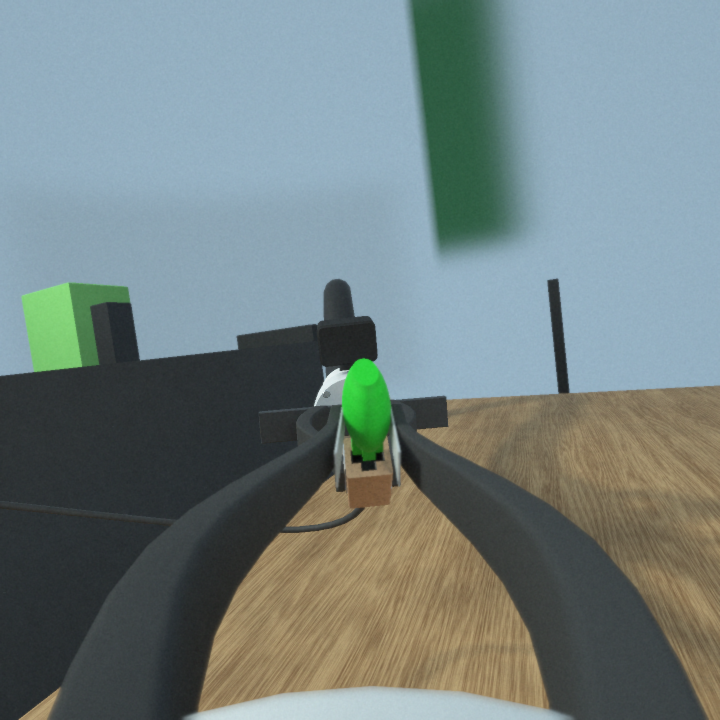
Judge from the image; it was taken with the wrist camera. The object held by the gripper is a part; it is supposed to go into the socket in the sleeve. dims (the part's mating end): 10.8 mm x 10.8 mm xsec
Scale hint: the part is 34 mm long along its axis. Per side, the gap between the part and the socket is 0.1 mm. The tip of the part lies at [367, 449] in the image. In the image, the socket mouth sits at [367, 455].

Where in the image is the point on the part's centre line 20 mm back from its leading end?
[366, 406]

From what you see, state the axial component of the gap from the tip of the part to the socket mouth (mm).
4

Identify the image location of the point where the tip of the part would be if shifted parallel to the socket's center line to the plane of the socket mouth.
[367, 455]

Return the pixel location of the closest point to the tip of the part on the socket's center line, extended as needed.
[367, 449]

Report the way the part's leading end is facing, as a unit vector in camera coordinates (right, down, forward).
[0.03, 0.82, 0.57]

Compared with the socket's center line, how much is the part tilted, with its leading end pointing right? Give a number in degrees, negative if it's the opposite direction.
1

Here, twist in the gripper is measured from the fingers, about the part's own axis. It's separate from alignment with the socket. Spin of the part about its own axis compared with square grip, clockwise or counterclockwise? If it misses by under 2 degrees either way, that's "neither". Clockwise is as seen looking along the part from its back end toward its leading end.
Counterclockwise

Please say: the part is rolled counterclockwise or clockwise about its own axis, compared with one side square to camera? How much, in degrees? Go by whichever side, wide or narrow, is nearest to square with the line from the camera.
6 degrees counterclockwise

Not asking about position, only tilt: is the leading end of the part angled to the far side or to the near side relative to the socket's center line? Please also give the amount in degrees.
11 degrees to the near side

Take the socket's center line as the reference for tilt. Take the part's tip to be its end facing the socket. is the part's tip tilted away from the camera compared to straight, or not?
no

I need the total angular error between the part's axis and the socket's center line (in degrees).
11
